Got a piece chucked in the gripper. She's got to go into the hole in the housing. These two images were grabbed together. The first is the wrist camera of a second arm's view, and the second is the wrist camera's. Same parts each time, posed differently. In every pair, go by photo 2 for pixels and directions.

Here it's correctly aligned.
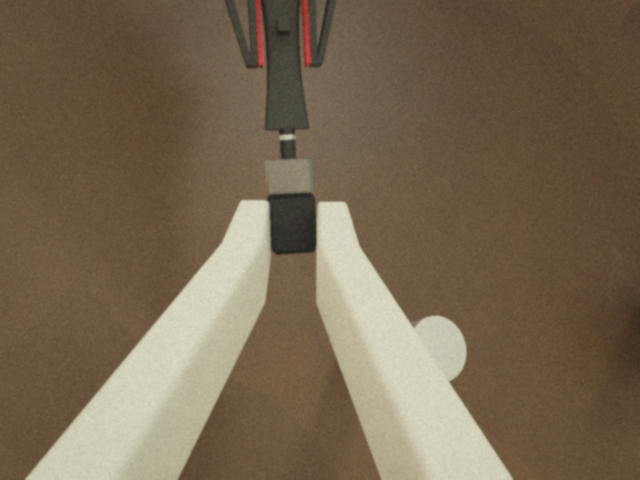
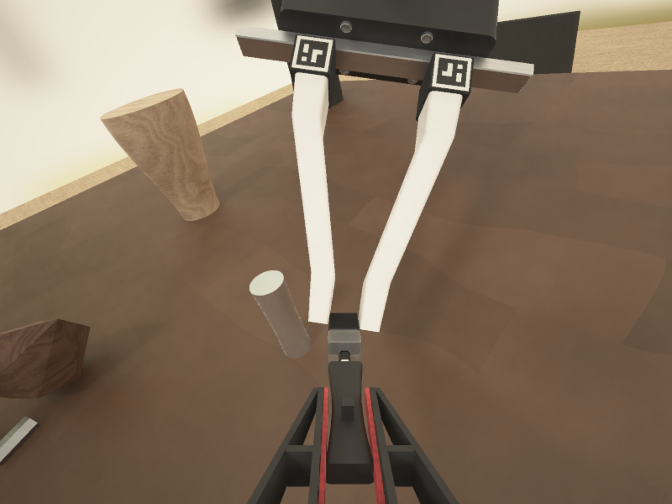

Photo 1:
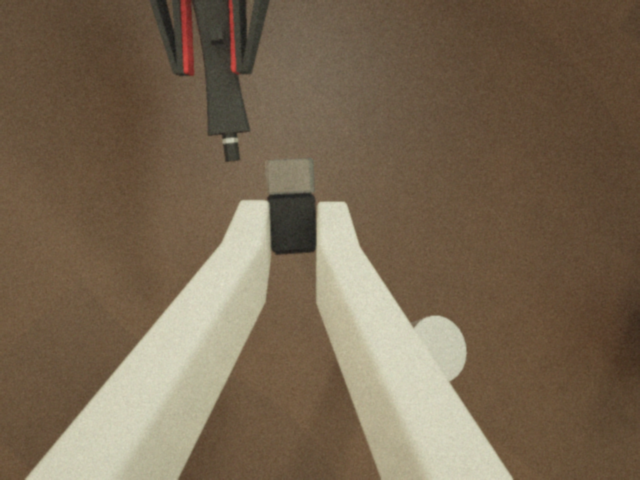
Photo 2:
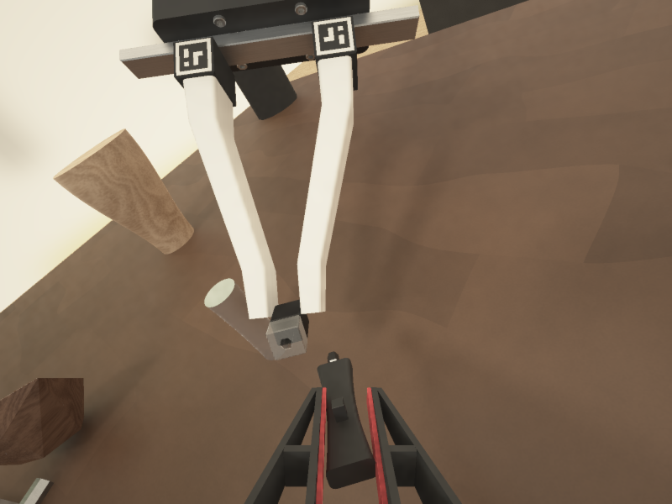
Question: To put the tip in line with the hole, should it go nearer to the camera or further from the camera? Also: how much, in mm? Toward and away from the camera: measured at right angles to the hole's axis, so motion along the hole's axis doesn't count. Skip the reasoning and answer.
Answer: nearer, 3.6 mm
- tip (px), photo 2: (332, 356)
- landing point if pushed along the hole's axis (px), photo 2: (332, 355)
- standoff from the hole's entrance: 0.3 mm

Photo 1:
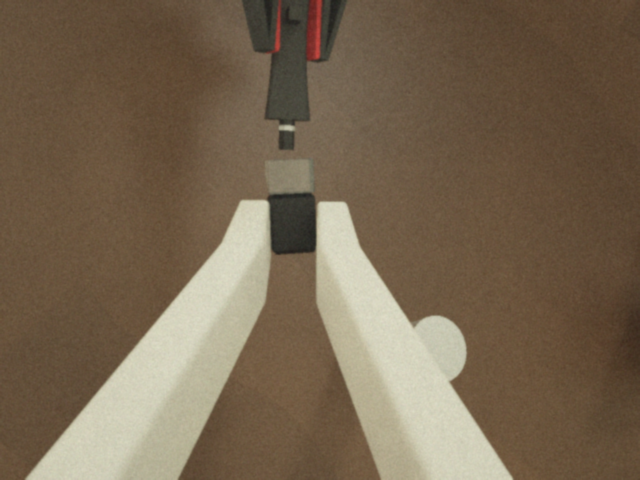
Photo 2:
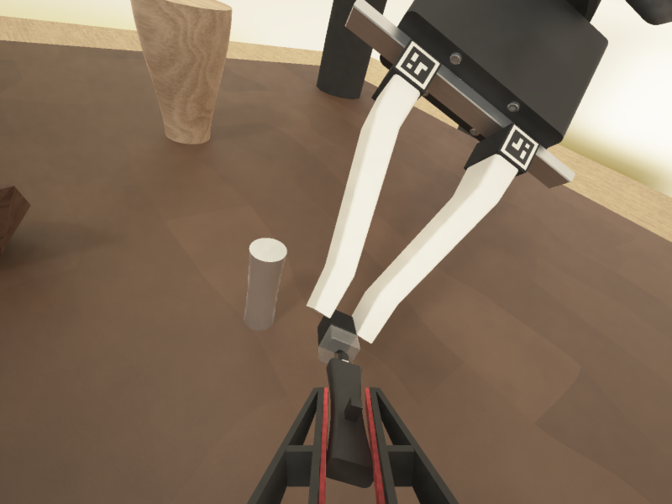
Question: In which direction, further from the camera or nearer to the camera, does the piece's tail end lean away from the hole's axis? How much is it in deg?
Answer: nearer, 3.6°
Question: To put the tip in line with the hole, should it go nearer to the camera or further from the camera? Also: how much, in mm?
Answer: further, 0.8 mm
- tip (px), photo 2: (343, 356)
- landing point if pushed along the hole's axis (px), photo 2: (342, 352)
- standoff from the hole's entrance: 2.4 mm

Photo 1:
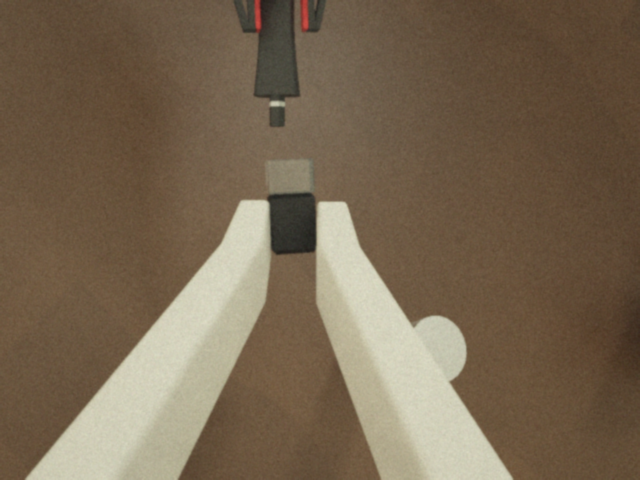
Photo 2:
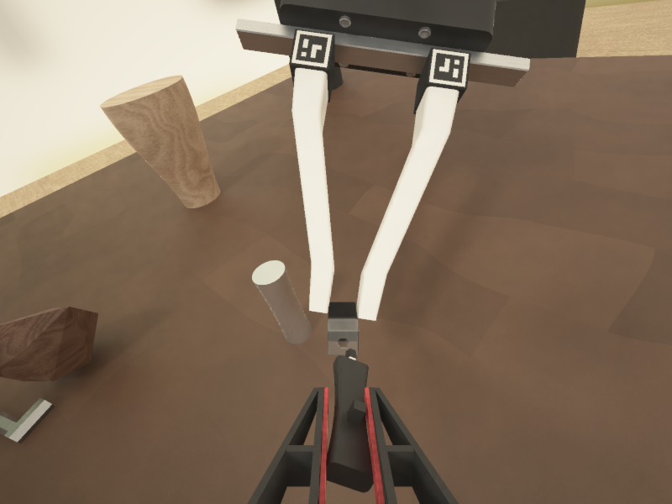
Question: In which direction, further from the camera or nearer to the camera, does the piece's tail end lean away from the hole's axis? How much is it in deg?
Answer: further, 0.1°
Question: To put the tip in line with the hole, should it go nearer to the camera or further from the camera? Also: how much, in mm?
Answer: further, 1.3 mm
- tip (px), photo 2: (350, 353)
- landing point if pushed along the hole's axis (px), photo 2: (350, 339)
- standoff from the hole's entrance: 8.3 mm

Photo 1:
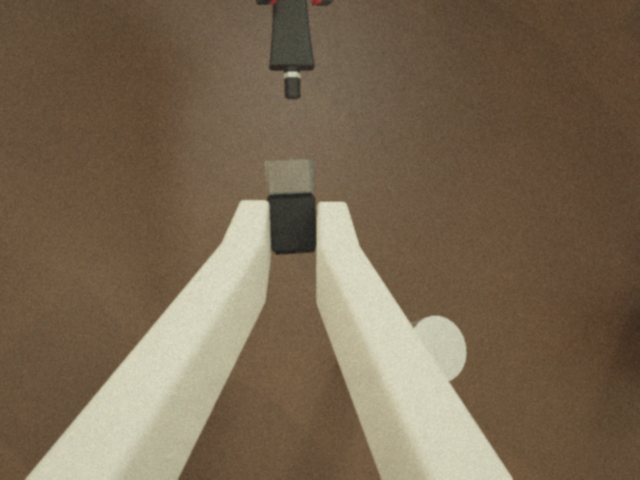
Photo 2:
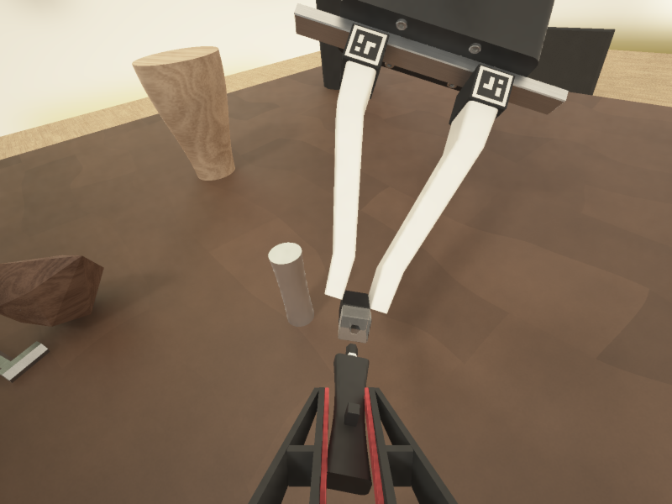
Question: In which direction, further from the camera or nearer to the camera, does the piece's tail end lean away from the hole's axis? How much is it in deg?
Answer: further, 5.3°
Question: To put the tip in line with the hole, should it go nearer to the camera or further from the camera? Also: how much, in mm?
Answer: further, 2.3 mm
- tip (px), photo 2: (352, 347)
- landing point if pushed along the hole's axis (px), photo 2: (351, 324)
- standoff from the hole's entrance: 15.1 mm
